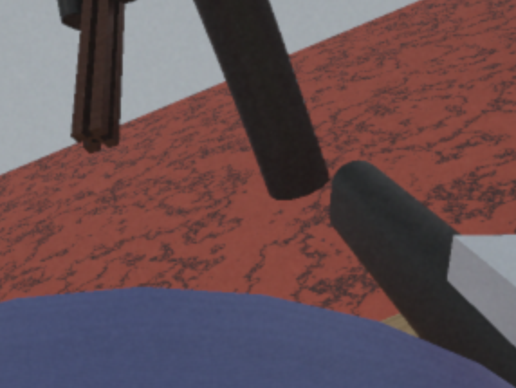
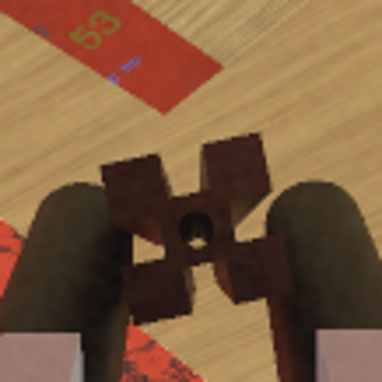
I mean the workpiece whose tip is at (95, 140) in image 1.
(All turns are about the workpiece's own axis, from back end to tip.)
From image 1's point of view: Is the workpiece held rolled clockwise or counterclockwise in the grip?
Clockwise
